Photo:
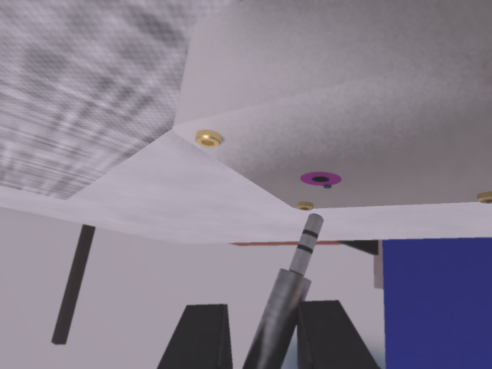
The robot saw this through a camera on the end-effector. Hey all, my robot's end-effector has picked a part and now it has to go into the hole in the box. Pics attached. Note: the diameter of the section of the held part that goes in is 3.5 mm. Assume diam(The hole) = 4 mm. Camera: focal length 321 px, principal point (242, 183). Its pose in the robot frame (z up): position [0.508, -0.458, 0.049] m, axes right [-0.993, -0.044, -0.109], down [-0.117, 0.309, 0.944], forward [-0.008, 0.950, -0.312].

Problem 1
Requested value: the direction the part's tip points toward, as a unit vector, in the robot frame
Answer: [-0.29, -0.02, -0.96]
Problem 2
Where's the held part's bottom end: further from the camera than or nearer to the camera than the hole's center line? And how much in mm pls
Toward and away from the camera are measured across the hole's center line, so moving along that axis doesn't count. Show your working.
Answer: Tip at (317, 215), hole at (320, 179)
Gap along the axis ≈ 8.4 mm
Pushed straight in, it lands at (318, 180)
Its miss has a component of 1.5 px further from the camera
Scale that way ≈ 1.46 px/mm
Offset = 1.5 / 1.46 = 1.0 mm
=> further, 1.0 mm
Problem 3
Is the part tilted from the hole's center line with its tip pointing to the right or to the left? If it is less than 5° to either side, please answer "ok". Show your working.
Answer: Tip at (317, 215)
30 mm back along its center line: (267, 351)
If it were straight, that would be at (311, 364)
The difference has a component of 44.2 px to the left
At about 5.16 px/mm, that's 44.2 / 5.16 = 8.6 mm
Its rear end leans asin(8.6 / 30) = 17° that way, so its tip points to the right
=> right
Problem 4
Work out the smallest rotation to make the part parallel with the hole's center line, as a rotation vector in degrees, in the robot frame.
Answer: [1, -17, 0]
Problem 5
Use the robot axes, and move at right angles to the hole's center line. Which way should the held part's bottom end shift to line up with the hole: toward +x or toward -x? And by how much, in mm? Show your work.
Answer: Move to the right ≈ 0.5 mm, along [-0.97, -0.25, 0.00]
Move further from the camera ≈ -1.1 mm, along [-0.25, 0.97, 0.00]
x: 0.5 × -0.97 + -1.1 × -0.25 = -0.2 mm
=> -x, 0.2 mm
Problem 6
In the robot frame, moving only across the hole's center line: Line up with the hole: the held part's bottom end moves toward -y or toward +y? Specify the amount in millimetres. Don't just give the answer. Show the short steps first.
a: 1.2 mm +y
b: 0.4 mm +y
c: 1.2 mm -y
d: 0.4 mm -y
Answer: Move to the right ≈ 0.5 mm, along [-0.97, -0.25, 0.00]
Move further from the camera ≈ -1.1 mm, along [-0.25, 0.97, 0.00]
y: 0.5 × -0.25 + -1.1 × 0.97 = -1.2 mm
=> c
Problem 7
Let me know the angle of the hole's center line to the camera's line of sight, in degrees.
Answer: 70°
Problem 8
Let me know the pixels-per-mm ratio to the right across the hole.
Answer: 4.5
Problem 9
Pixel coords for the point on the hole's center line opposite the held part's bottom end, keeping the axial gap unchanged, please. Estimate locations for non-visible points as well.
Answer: (319, 214)
